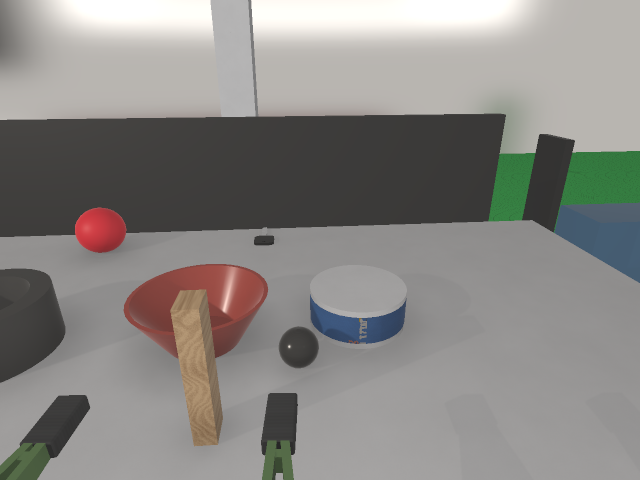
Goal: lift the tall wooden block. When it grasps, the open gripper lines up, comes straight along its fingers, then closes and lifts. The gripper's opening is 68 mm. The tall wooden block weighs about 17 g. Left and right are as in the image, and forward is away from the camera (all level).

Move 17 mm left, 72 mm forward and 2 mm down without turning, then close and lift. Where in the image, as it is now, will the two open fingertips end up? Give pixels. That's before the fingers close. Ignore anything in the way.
(129, 305) and (253, 304)

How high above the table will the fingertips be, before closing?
91 mm

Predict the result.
It's held firmly, and lifts cleanly.
